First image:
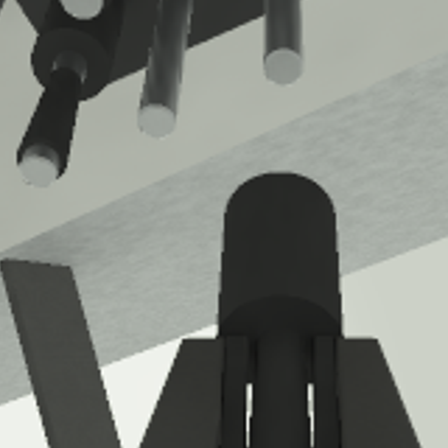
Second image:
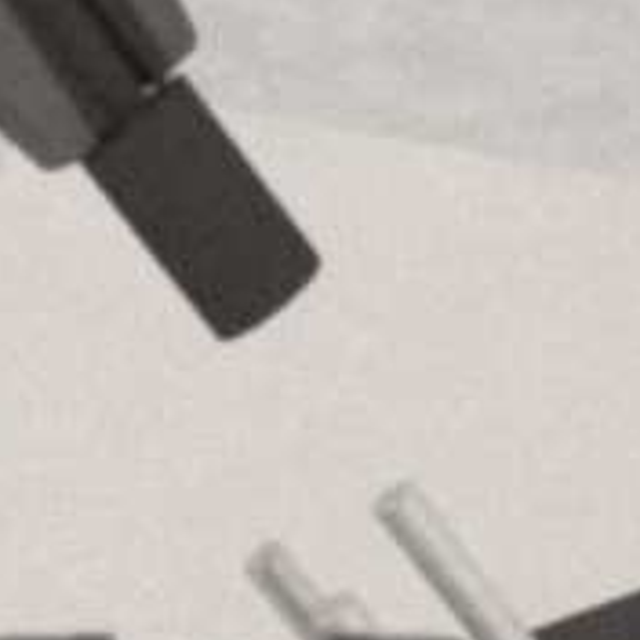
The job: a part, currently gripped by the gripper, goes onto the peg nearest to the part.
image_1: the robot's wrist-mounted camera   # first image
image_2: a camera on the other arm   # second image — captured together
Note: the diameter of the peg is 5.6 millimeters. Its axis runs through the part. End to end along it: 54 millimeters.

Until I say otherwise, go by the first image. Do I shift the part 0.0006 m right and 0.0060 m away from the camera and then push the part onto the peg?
No. That move goes the wrong way. Shift the part 0.0006 m right and 0.0060 m toward the camera. Then push it straight on.
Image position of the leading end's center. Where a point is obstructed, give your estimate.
(279, 217)
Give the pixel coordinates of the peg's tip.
(283, 69)
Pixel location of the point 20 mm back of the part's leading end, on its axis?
(279, 323)
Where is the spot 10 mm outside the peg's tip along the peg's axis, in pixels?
(284, 105)
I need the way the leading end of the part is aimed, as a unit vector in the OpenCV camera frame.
[0.00, -0.68, 0.73]
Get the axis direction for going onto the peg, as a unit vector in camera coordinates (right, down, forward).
[0.00, -0.68, 0.73]
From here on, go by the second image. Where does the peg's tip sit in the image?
(391, 494)
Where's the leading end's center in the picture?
(270, 300)
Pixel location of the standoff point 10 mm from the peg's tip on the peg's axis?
(338, 426)
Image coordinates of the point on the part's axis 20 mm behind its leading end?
(151, 145)
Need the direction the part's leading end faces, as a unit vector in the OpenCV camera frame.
[0.61, 0.72, 0.35]
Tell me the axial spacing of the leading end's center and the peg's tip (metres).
0.0270
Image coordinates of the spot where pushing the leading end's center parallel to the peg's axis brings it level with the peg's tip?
(419, 494)
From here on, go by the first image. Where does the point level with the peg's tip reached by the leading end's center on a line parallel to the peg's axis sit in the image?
(279, 108)
